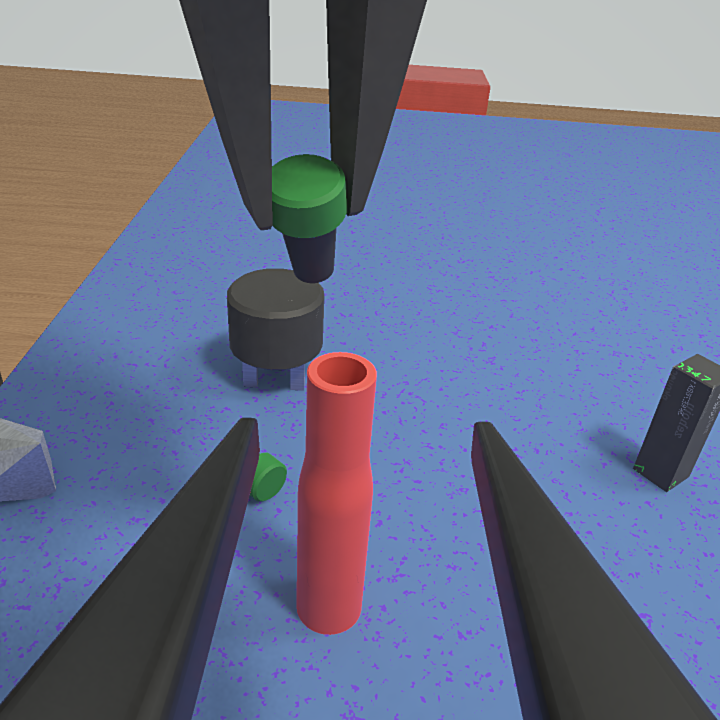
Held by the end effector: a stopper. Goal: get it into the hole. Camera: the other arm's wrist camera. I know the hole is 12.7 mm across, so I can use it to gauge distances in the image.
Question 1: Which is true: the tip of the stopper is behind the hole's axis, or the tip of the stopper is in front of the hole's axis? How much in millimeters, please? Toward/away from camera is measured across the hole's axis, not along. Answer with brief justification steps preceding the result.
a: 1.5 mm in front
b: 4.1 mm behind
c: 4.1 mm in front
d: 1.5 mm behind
Tip at [313, 268], hole at [342, 370]
Gap along the axis ≈ 26.1 mm
Pushed straight in, it lands at [311, 360]
Its miss has a component of 9.4 px away from the viewer
Scale that way ≈ 2.29 px/mm
Offset = 9.4 / 2.29 = 4.1 mm
So: b
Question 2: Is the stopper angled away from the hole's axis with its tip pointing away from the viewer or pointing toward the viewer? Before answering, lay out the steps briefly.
If it were straight, the stopper would be seen about 63° from end-on
It's seen about 45° from end-on
Its tail end leans 63 - 45 = 18° toward the viewer, so its tip points away from the viewer
So: away
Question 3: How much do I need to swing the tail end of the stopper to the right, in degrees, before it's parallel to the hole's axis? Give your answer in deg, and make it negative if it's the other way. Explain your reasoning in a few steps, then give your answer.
Tip at [313, 268]
20 mm back along its center line: [306, 200]
If it were straight, that would be at [315, 185]
The difference has a component of 8.4 px to the left
At about 4.71 px/mm, that's 8.4 / 4.71 = 1.8 mm
Its tail end leans asin(1.8 / 20) = 5° that way, so its tip points to the right
So: 5
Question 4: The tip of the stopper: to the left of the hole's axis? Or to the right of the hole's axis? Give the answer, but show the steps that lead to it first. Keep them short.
Tip at [313, 268], hole at [342, 370]
Gap along the axis ≈ 26.1 mm
Pushed straight in, it lands at [311, 360]
Its miss has a component of 30.8 px to the left
Scale that way ≈ 3.97 px/mm
Offset = 30.8 / 3.97 = 7.8 mm
So: left
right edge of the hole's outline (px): [367, 371]
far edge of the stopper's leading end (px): [314, 254]
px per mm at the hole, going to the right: 4.0
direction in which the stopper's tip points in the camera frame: [0.03, 0.60, 0.80]
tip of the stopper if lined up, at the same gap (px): [347, 278]
